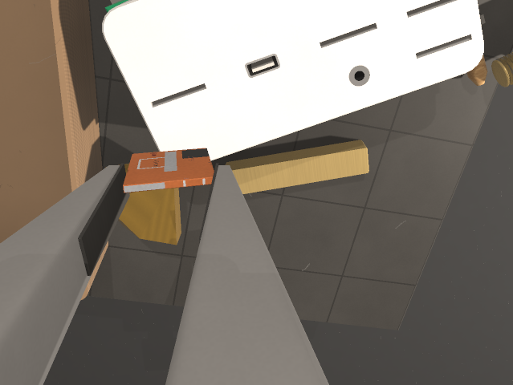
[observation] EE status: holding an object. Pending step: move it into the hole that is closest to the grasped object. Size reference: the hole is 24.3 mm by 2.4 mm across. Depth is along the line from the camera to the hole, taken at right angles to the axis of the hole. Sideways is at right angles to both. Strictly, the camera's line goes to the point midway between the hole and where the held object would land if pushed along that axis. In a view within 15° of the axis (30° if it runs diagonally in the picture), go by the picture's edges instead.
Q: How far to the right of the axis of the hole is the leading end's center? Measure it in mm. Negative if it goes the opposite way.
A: +4.1

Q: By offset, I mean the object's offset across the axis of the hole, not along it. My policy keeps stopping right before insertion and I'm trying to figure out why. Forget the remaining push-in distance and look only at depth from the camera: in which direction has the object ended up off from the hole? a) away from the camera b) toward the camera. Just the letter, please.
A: a

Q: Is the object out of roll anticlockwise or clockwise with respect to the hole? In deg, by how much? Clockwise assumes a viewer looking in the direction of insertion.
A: Clockwise, 18.5°

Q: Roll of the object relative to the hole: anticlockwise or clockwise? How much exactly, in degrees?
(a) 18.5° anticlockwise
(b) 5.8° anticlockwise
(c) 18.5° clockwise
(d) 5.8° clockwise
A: c

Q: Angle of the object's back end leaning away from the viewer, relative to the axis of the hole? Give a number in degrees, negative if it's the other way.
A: -11.5

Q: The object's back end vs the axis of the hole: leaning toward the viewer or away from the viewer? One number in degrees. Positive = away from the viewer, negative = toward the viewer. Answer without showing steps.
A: -11.5

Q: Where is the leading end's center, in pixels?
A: x=170, y=153

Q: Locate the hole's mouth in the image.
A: x=178, y=95

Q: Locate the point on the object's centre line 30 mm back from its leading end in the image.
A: x=170, y=182

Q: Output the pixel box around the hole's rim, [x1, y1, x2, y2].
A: [150, 83, 206, 107]

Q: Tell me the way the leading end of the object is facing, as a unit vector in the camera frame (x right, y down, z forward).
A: [-0.22, -0.21, 0.95]

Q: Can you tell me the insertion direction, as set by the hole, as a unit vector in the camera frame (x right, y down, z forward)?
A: [-0.08, -0.37, 0.92]

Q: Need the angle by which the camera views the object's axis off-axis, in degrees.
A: 15.0°

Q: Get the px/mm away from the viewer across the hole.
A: 2.3

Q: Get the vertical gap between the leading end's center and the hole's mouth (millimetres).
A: 46.2 mm

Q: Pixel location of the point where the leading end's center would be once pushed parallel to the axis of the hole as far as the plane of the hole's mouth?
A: x=184, y=108

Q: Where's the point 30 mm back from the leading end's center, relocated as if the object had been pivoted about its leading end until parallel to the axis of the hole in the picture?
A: x=156, y=199

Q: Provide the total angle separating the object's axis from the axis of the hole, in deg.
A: 12.2°
